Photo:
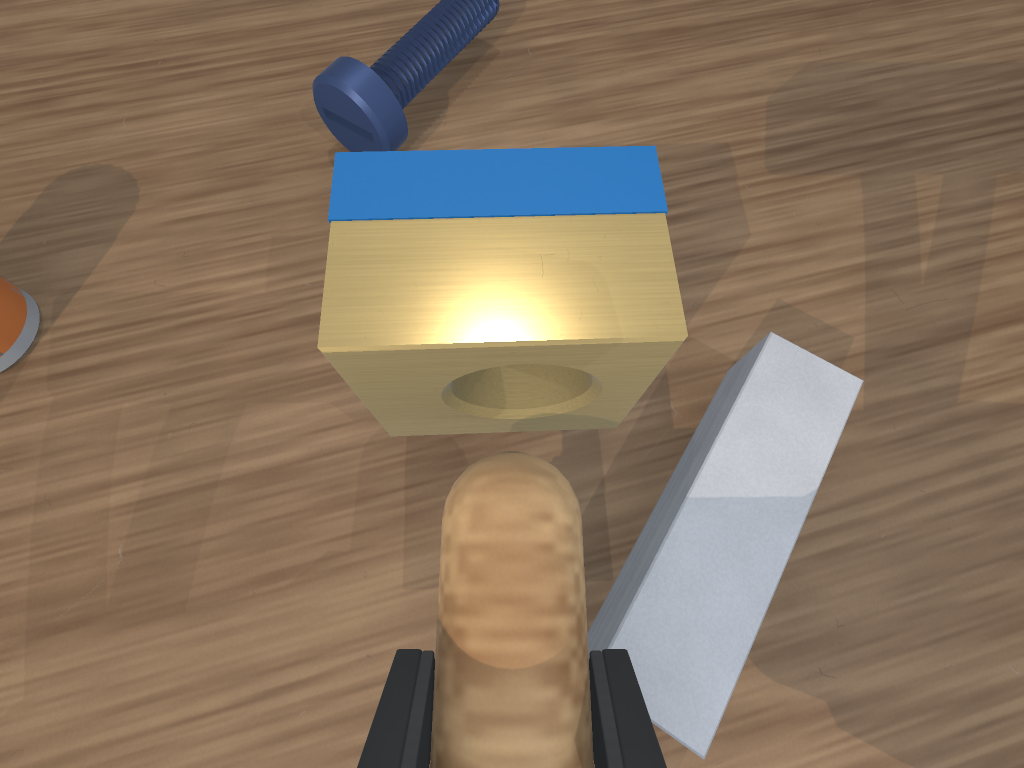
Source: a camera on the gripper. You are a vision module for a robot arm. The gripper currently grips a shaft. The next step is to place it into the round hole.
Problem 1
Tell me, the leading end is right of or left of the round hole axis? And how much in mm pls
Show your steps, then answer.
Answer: Leading end at (511, 454), round hole at (521, 395)
Gap along the axis ≈ 11.2 mm
Pushed straight in, it lands at (510, 407)
Its miss has a component of 12.5 px left
Scale that way ≈ 4.33 px/mm
Offset = 12.5 / 4.33 = 2.9 mm
So: Left, 2.9 mm
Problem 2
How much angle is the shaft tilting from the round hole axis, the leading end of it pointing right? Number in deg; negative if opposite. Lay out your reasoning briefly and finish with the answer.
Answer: Leading end at (511, 454)
50 mm back along its center line: (511, 706)
If it were straight, that would be at (522, 706)
The difference has a component of 10.8 px left
At about 5.13 px/mm, that's 10.8 / 5.13 = 2.1 mm
Its tail end leans asin(2.1 / 50) = 2° that way, so its leading end points right
So: 2
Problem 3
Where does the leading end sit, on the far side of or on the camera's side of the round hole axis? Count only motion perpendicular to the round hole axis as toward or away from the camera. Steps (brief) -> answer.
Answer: Leading end at (511, 454), round hole at (521, 395)
Gap along the axis ≈ 11.2 mm
Pushed straight in, it lands at (510, 407)
Its miss has a component of 11.6 px away from the camera
Scale that way ≈ 1.39 px/mm
Offset = 11.6 / 1.39 = 8.3 mm
So: Far side
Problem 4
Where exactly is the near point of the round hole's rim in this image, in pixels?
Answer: (521, 368)
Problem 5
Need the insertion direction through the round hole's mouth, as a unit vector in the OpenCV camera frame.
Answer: [-0.04, -0.93, 0.36]
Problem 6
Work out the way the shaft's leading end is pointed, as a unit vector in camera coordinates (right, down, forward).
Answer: [0.00, -0.93, 0.36]
